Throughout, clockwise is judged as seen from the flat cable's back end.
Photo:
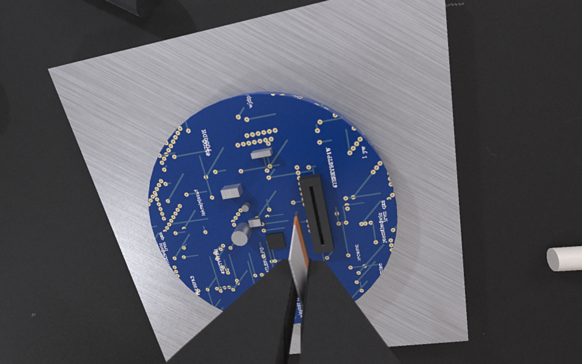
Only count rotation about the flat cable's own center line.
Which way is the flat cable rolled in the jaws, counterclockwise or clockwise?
Counterclockwise
